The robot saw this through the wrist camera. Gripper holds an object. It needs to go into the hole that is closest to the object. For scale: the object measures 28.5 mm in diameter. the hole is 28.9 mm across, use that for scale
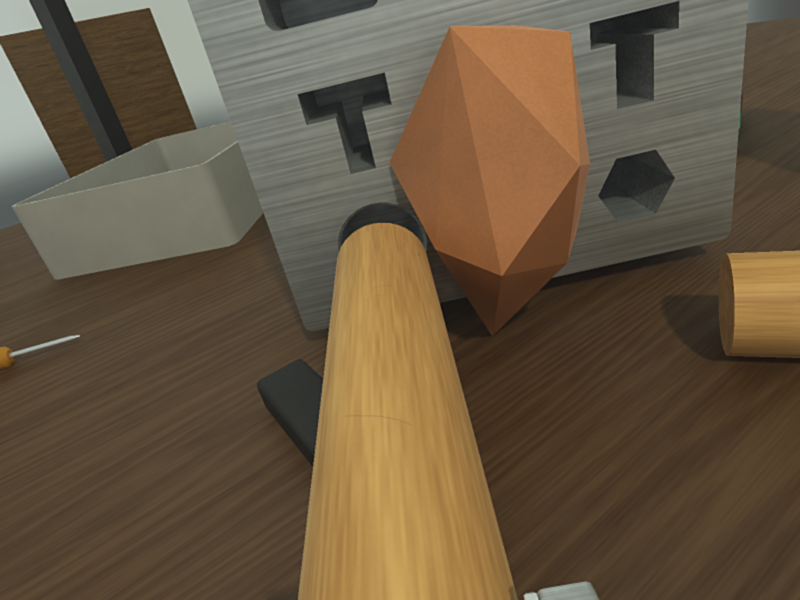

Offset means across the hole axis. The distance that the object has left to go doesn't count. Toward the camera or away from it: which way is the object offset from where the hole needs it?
Toward
